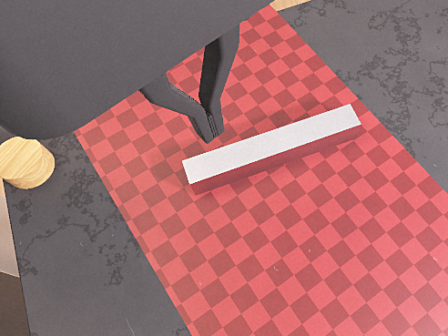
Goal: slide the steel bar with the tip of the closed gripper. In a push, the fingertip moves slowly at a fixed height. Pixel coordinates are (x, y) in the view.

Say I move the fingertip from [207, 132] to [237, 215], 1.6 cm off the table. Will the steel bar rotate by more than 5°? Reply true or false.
true
